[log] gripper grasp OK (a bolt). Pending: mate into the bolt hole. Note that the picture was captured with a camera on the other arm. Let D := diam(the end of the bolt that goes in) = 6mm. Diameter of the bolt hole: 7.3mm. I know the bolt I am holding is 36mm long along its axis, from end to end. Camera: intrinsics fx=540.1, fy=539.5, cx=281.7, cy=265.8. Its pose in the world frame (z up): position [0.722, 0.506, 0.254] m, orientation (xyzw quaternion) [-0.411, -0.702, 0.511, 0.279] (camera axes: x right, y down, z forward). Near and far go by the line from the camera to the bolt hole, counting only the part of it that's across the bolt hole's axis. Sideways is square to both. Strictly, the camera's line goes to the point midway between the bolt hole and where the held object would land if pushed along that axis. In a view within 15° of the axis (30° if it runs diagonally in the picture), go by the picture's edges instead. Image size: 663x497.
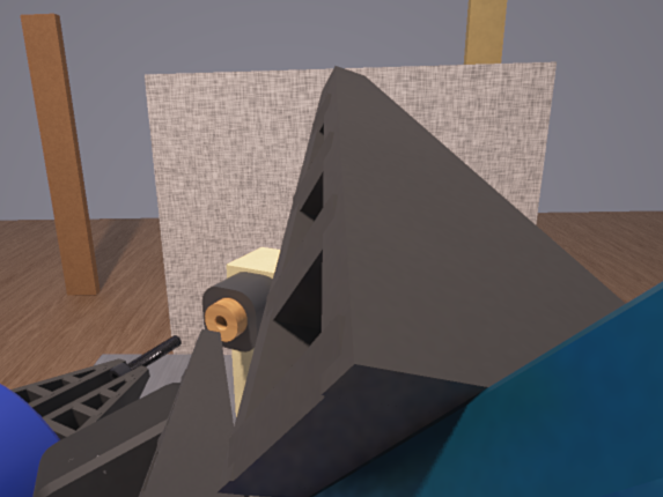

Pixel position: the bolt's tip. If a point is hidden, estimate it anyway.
(177, 340)
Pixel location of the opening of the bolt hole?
(221, 322)
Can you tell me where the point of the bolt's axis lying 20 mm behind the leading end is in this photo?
(145, 360)
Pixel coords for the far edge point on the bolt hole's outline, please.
(216, 325)
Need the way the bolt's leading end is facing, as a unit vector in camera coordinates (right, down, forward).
[0.58, -0.35, 0.74]
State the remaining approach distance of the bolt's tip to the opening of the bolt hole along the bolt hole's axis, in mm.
29.6 mm
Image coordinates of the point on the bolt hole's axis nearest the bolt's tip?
(183, 346)
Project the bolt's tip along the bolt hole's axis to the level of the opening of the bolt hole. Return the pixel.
(215, 317)
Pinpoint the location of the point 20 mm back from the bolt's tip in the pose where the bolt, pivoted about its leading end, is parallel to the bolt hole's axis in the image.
(147, 358)
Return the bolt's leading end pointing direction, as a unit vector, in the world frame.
[-0.99, 0.09, 0.07]
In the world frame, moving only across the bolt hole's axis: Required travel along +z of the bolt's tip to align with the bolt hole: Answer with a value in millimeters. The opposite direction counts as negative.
-2.5
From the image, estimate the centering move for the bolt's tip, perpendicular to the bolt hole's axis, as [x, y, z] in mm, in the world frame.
[0.0, 3.4, -2.5]
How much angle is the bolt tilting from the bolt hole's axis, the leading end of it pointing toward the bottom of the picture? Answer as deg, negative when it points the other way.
0
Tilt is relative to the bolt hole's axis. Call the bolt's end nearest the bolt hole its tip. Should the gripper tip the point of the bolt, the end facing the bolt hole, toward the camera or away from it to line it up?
Away from it
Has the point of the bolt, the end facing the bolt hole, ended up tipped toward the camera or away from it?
Toward the camera
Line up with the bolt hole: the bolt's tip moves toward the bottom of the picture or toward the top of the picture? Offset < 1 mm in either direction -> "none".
down
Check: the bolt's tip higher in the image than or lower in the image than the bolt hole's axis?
higher
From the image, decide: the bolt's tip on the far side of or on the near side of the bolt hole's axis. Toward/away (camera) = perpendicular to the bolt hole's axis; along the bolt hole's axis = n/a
far side
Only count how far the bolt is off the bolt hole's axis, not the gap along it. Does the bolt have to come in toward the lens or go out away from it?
in
